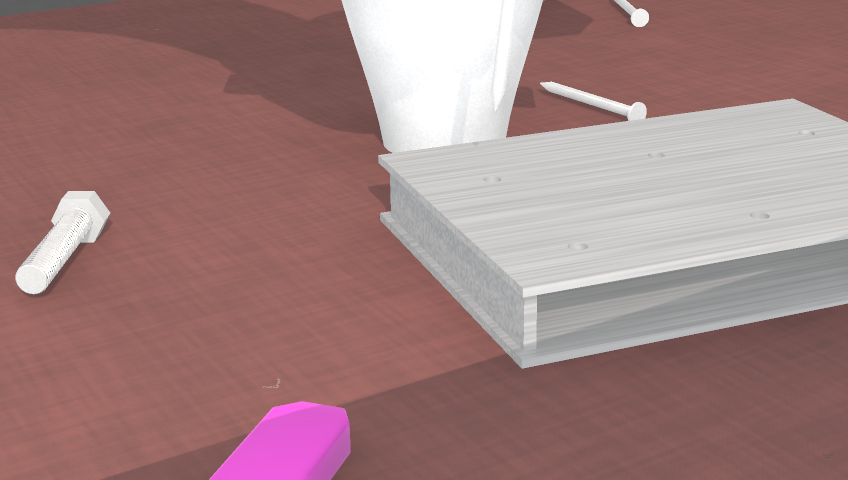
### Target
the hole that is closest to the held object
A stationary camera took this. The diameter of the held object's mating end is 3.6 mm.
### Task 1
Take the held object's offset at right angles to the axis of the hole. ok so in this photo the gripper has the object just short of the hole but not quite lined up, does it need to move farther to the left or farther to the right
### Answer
farther to the left

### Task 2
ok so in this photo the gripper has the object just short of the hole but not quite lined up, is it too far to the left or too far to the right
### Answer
too far to the right

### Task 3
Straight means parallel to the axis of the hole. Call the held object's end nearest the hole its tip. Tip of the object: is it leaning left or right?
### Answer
Left.
